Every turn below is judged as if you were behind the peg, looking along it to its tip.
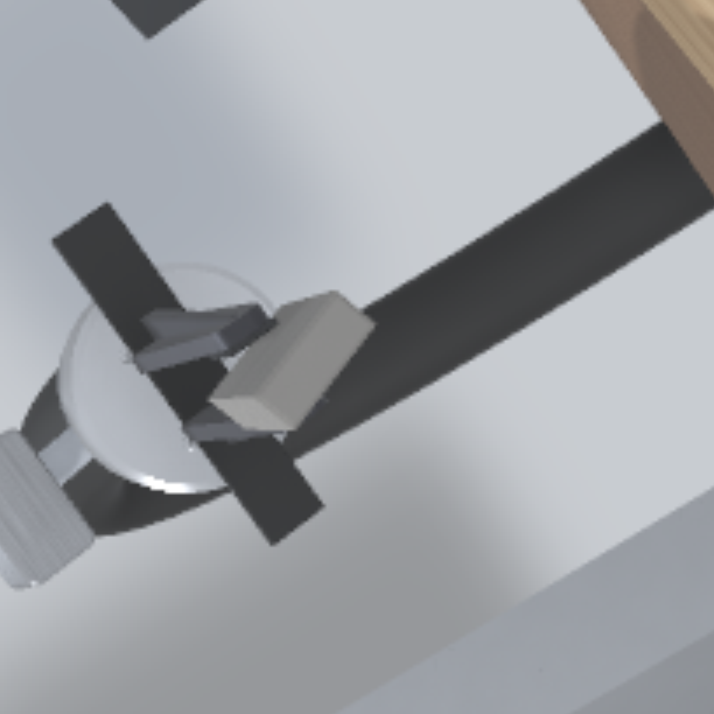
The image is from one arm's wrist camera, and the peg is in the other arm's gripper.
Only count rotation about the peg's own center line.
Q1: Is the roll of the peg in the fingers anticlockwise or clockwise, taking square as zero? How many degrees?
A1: 16° clockwise

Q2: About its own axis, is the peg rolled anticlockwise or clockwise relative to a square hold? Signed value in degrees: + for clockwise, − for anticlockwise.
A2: 16
